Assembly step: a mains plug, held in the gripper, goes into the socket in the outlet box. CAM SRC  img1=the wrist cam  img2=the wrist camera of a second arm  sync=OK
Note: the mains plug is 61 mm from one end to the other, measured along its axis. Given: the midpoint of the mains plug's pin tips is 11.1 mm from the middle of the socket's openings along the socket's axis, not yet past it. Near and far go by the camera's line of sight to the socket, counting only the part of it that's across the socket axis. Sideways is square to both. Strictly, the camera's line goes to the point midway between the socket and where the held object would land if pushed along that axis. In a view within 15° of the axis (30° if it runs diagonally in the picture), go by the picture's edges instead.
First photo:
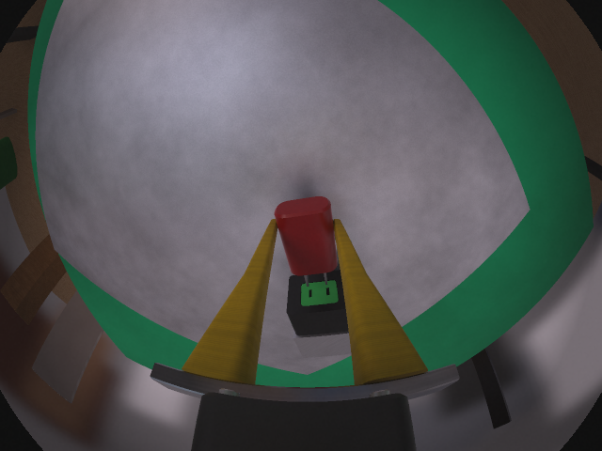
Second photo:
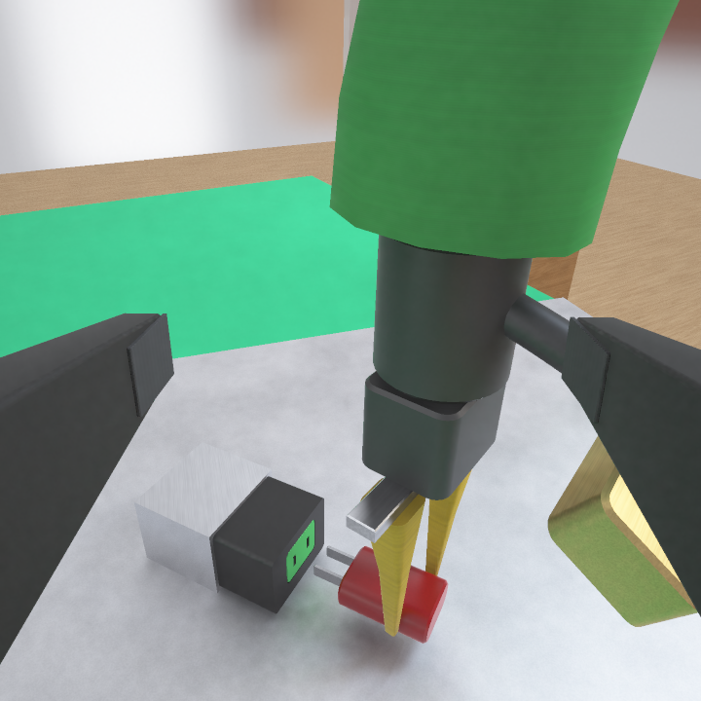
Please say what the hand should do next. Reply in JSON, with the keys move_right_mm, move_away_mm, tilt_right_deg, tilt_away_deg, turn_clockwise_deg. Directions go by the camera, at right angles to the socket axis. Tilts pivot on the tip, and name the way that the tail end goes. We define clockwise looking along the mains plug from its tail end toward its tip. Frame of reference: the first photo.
{"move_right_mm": 0.1, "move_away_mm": -0.1, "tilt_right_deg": 0, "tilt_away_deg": 0, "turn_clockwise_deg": 0}
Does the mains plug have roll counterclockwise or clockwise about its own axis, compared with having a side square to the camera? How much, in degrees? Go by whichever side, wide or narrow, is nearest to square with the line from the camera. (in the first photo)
clockwise, 6°
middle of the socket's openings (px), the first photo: (319, 292)
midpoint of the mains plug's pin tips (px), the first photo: (317, 282)
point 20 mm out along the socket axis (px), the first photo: (315, 274)
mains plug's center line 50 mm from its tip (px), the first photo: (305, 221)
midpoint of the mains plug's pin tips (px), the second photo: (320, 559)
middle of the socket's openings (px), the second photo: (301, 551)
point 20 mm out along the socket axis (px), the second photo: (336, 566)
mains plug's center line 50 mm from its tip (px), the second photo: (415, 602)
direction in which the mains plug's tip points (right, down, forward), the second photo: [-0.89, -0.26, 0.37]
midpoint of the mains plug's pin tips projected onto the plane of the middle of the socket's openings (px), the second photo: (301, 551)
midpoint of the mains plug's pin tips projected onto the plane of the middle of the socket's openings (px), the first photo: (319, 292)
